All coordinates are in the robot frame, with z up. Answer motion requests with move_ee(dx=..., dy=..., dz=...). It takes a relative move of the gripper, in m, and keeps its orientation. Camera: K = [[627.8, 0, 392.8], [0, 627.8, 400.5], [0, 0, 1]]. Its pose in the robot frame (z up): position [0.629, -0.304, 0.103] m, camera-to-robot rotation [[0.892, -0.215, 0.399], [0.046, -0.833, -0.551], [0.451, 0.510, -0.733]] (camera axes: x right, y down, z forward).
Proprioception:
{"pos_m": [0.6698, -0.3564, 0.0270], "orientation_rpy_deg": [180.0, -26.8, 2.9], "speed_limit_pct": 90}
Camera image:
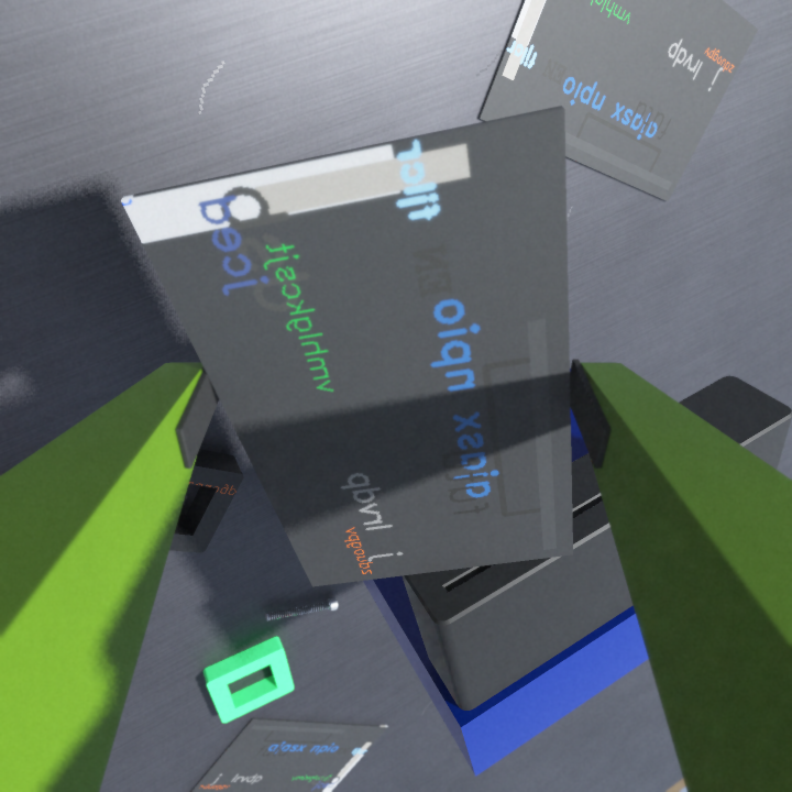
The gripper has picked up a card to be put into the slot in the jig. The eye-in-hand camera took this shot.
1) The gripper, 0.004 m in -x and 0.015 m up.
move_ee(dx=-0.0040, dy=0.0000, dz=0.0150)
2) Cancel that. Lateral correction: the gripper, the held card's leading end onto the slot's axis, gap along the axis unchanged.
move_ee(dx=0.0254, dy=0.0071, dz=0.0035)
